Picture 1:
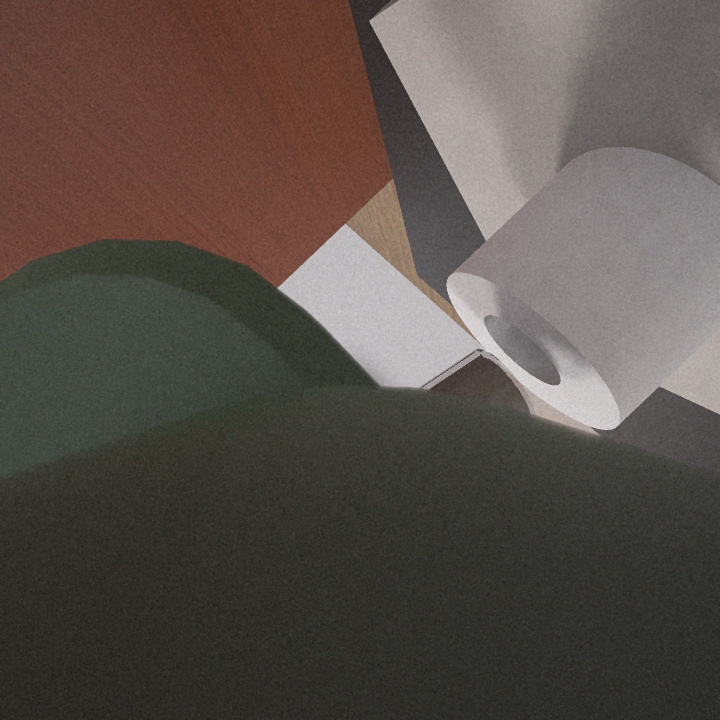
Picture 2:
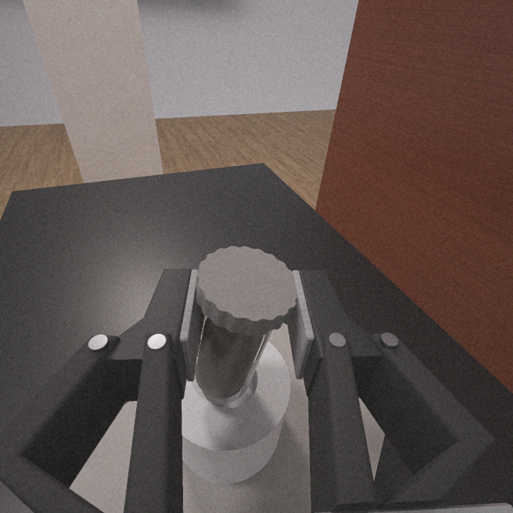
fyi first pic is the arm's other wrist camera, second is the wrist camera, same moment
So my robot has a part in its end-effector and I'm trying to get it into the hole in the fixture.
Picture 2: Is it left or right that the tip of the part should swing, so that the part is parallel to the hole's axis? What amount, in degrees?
right, 10 deg
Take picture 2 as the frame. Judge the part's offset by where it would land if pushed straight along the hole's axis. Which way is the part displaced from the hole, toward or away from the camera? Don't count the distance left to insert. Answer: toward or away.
toward
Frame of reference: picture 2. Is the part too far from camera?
No
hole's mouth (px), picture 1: (520, 350)
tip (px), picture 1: (507, 386)
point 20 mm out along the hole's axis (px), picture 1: (472, 395)
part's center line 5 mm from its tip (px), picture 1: (493, 396)
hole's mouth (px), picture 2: (229, 378)
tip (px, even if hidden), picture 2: (220, 374)
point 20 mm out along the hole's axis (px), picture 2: (229, 356)
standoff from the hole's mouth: 11.3 mm
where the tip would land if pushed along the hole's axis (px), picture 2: (220, 386)
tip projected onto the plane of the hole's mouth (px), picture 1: (535, 360)
